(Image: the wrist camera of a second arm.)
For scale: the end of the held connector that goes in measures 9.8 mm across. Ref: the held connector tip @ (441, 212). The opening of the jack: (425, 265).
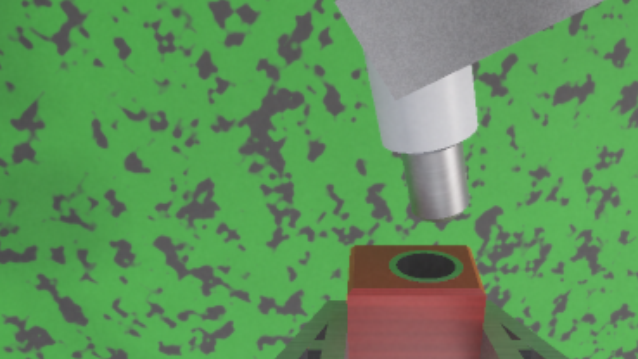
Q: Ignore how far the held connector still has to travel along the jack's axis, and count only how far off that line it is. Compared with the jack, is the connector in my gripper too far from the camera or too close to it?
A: It's too far from the camera.

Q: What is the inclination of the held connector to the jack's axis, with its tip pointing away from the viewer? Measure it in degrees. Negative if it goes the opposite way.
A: 7

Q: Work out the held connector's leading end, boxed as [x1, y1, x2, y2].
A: [421, 202, 461, 222]

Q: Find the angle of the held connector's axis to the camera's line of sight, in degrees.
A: 62

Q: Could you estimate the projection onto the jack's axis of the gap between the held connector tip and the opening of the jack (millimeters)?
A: 7.9

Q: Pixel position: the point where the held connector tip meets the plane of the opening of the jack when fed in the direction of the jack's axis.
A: (438, 255)

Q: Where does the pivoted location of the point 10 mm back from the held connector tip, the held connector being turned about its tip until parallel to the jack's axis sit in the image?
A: (445, 153)
